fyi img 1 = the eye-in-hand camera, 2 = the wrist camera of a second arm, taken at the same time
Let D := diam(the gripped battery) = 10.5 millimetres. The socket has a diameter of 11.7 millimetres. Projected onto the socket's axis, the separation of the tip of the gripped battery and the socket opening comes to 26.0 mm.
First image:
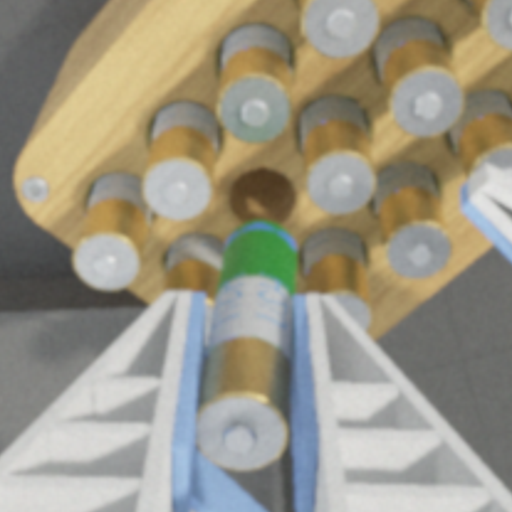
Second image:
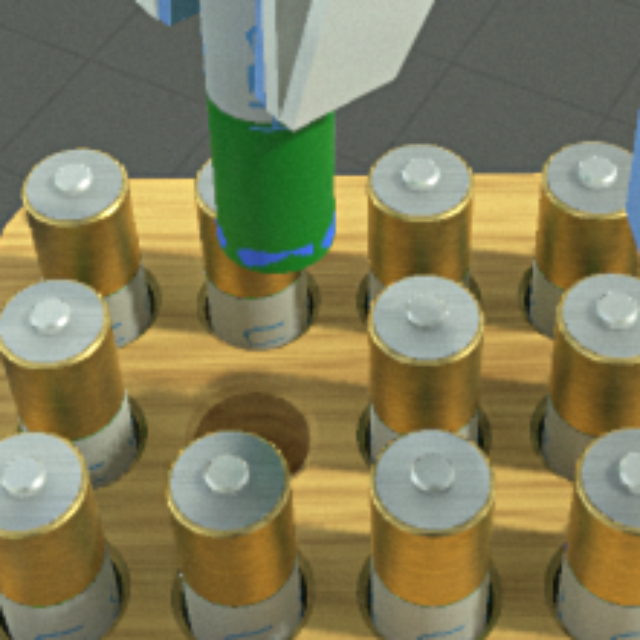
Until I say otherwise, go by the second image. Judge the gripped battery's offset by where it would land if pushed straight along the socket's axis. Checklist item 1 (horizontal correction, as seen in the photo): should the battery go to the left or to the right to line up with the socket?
Left

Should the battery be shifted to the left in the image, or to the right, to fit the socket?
It should be shifted to the left.

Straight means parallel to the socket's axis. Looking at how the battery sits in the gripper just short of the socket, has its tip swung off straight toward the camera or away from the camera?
Its tip has swung 5° toward the camera.

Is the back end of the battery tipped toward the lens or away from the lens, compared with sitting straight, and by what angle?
Away from the lens, 5°

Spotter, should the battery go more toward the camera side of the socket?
Yes

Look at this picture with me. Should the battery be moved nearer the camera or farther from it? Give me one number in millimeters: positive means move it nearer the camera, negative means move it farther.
+3 mm

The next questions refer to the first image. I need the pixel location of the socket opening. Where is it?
[262, 200]

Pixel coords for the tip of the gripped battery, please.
[260, 251]

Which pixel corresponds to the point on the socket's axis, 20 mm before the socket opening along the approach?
[262, 261]

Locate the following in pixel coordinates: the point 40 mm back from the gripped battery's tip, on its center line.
[242, 412]

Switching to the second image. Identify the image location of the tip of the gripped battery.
[276, 235]

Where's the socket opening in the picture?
[251, 436]

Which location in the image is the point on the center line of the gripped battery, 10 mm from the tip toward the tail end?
[272, 151]

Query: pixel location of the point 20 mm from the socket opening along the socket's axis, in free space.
[236, 310]

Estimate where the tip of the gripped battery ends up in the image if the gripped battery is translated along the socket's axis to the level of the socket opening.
[290, 404]

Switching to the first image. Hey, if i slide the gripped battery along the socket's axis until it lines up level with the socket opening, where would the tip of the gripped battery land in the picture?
[261, 172]

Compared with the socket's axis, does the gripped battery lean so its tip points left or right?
Right
